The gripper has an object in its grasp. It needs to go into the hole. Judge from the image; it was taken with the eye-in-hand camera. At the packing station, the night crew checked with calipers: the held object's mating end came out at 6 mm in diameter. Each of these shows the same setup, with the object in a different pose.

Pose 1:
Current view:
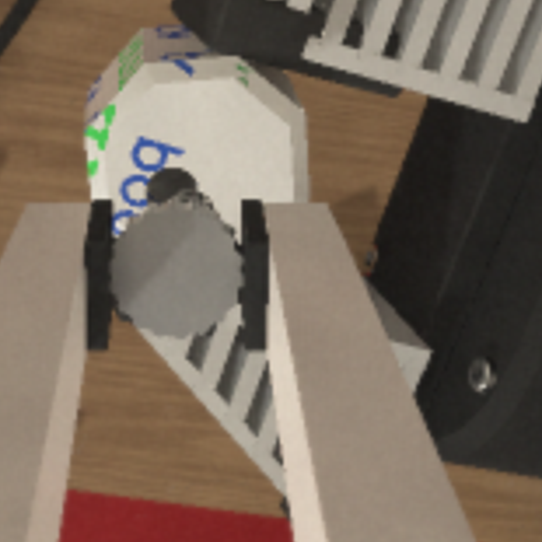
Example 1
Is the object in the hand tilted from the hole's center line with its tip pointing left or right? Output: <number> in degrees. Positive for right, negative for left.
5

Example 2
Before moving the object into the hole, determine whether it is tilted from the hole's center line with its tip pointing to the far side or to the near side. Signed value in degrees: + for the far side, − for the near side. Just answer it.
6

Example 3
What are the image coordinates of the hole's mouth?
(172, 193)

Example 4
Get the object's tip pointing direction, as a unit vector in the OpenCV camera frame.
[0.07, -0.26, 0.96]

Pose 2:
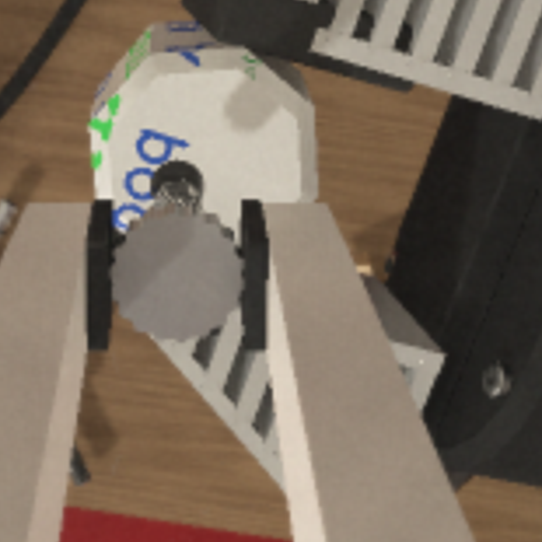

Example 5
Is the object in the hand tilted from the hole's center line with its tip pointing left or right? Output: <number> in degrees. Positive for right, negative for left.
0

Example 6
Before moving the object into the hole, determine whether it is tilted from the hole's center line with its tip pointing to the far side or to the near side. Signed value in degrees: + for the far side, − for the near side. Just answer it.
0

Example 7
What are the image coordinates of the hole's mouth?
(177, 186)

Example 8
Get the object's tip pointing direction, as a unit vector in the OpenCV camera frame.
[0.01, -0.32, 0.95]

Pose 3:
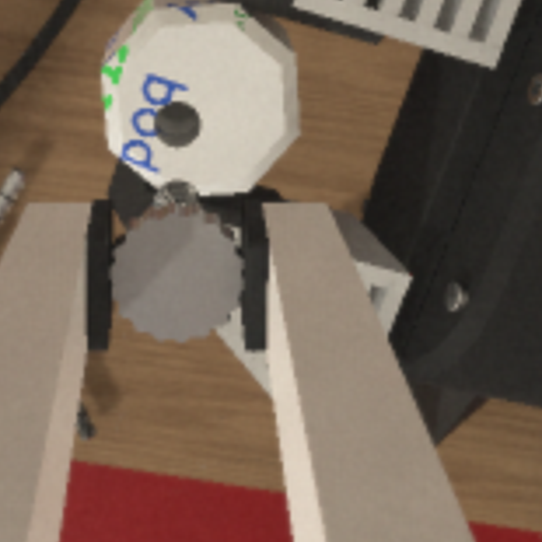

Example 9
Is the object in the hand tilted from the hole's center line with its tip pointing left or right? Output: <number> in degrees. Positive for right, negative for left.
0

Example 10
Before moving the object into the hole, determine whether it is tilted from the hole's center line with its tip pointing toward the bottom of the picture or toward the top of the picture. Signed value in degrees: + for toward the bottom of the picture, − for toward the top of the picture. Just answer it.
0

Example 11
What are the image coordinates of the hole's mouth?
(177, 124)

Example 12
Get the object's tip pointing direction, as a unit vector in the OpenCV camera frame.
[0.01, -0.32, 0.95]

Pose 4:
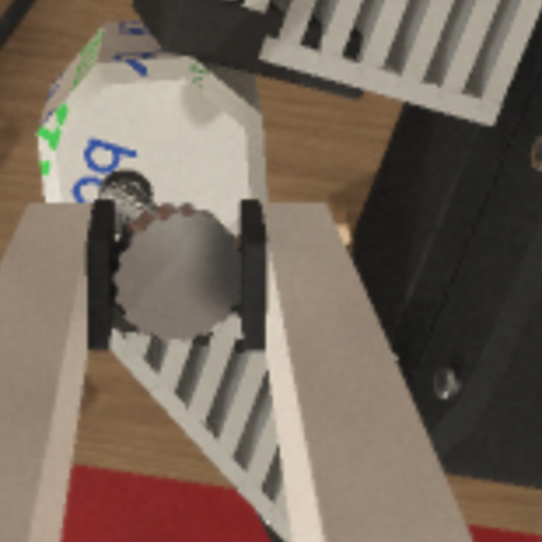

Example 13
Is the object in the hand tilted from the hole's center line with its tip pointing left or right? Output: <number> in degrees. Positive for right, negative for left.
-14

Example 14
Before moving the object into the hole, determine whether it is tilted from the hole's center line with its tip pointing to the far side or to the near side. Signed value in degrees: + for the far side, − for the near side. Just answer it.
4

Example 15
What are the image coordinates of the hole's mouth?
(125, 195)

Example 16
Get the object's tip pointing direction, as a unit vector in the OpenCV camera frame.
[-0.24, -0.31, 0.92]
